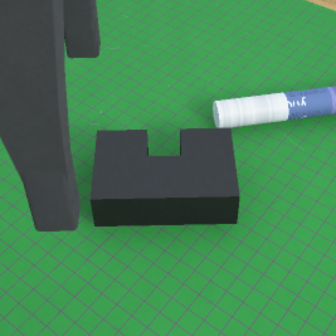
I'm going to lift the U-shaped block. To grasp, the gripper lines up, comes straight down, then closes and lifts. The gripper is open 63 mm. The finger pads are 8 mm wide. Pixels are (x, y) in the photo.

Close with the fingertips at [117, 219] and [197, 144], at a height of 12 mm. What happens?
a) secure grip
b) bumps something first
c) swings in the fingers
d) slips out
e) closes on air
b
